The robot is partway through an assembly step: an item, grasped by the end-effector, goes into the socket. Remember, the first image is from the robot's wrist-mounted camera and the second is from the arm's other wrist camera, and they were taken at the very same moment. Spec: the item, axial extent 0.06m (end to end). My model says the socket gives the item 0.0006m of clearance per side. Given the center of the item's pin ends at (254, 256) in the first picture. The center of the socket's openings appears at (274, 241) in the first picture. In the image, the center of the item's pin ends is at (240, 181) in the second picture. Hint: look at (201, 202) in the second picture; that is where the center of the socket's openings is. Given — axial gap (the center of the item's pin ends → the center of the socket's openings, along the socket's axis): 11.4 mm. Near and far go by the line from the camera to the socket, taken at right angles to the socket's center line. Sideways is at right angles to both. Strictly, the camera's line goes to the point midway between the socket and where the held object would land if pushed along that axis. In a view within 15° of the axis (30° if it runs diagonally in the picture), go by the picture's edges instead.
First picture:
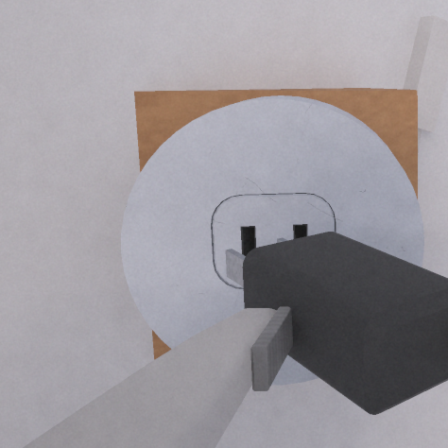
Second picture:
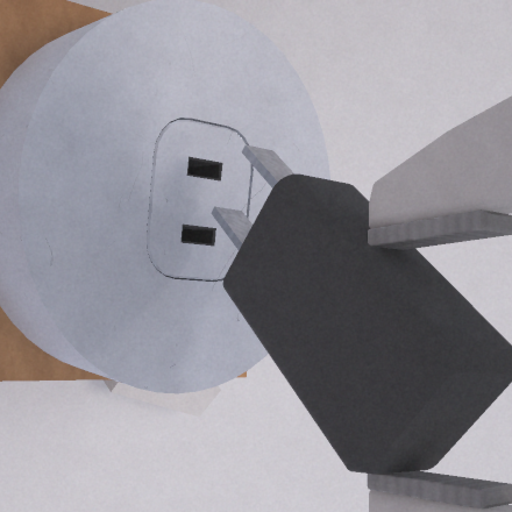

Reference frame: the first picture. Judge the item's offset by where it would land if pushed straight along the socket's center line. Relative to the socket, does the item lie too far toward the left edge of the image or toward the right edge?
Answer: It lies too far toward the left edge.

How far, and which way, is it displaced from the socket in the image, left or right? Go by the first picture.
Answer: 3.1 mm left

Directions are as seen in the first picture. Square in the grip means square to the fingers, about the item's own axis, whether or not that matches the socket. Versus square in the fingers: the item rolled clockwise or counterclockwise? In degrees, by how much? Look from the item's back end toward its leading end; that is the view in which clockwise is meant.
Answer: 2 deg clockwise

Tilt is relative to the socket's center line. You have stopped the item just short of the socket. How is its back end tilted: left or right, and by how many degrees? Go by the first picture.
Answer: Right, 33°

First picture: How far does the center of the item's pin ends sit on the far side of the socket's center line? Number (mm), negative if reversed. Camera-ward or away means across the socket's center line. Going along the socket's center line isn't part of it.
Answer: 1.7

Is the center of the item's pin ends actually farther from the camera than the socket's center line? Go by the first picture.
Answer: Yes

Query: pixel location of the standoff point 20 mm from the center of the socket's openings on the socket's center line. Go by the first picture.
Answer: (266, 265)

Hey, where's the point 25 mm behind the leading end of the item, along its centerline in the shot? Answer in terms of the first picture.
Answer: (313, 288)

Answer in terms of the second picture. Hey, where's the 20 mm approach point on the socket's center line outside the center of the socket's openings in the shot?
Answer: (272, 200)

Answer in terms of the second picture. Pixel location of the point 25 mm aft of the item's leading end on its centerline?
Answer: (309, 265)

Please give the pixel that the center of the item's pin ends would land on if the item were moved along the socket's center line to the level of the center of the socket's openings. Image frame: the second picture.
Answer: (202, 183)

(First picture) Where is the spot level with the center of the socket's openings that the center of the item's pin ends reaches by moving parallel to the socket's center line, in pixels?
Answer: (260, 243)
